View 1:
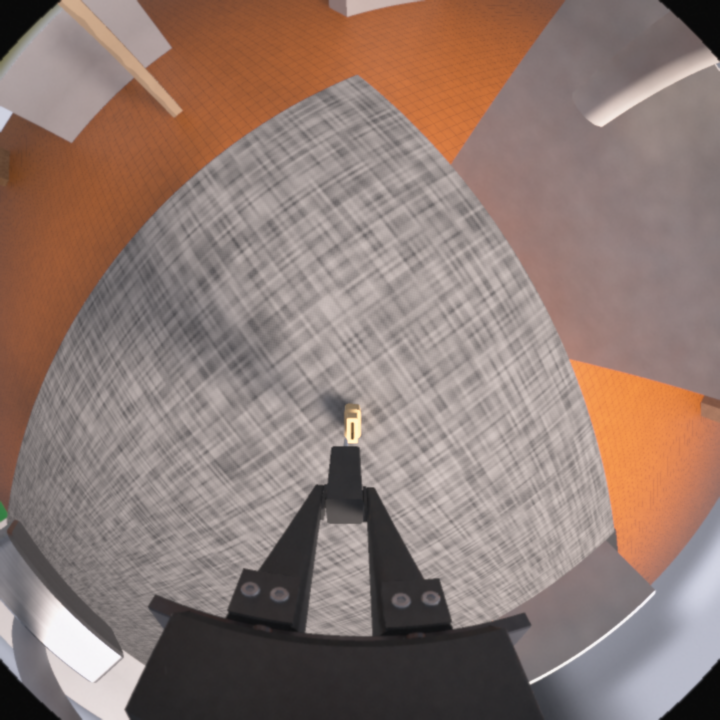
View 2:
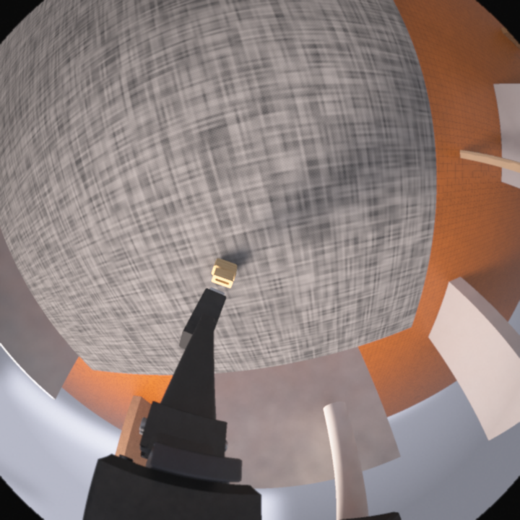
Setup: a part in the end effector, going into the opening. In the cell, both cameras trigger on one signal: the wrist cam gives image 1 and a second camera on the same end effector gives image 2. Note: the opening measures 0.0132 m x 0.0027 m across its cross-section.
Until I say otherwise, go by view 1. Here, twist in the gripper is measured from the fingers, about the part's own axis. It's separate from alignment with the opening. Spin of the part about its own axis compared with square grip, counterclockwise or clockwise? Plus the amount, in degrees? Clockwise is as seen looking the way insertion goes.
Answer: Counterclockwise, 3°
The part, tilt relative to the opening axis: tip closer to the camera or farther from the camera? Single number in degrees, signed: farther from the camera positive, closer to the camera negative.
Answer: -7
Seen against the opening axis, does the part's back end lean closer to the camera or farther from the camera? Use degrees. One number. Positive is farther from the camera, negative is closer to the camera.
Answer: 7
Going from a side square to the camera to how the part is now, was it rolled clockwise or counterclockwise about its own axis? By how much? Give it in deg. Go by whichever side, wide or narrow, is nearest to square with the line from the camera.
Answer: Counterclockwise, 2°
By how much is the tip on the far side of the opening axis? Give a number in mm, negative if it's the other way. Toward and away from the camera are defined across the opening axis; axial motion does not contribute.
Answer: 2.8
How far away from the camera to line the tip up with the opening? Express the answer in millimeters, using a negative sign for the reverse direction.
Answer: -2.8
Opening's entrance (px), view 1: (352, 431)
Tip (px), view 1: (345, 447)
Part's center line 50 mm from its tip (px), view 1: (344, 503)
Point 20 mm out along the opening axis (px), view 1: (352, 443)
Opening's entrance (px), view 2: (222, 281)
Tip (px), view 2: (217, 290)
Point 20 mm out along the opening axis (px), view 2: (219, 295)
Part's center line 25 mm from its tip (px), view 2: (208, 311)
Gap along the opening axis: 19.6 mm
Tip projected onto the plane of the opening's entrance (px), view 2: (220, 277)
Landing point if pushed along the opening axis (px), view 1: (346, 434)
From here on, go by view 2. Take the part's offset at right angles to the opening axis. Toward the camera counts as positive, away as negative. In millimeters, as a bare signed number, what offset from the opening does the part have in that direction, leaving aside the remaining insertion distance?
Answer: 4.0
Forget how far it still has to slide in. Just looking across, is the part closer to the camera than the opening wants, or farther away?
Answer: closer
